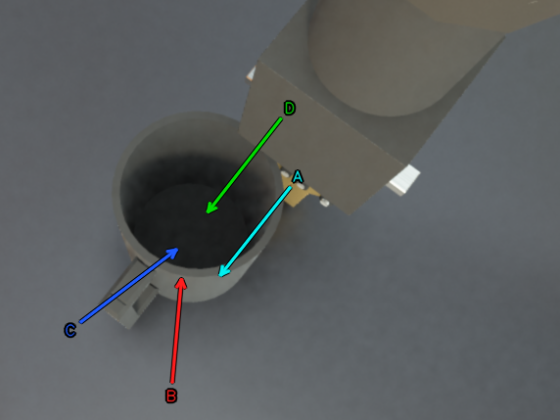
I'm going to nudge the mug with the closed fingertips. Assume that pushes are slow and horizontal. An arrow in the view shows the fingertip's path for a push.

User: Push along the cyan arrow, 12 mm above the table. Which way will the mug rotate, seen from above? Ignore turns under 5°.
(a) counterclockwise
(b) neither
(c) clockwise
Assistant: c
